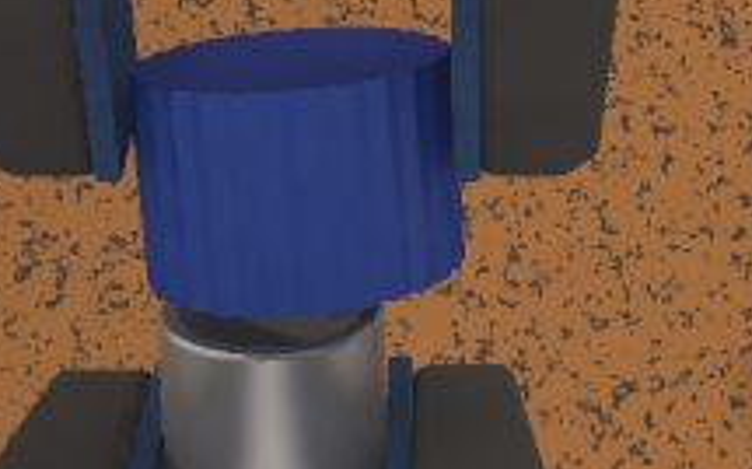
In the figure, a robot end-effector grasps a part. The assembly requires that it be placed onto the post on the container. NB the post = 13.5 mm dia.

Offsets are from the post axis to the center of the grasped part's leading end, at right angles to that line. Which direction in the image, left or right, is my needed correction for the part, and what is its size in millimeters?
Left, 2.2 mm
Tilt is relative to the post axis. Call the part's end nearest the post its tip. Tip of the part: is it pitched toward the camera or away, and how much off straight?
Toward, 8°
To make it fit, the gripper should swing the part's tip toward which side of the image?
Left
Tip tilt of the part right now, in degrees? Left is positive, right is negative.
-3°
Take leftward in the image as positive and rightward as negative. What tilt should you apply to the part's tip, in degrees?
3°
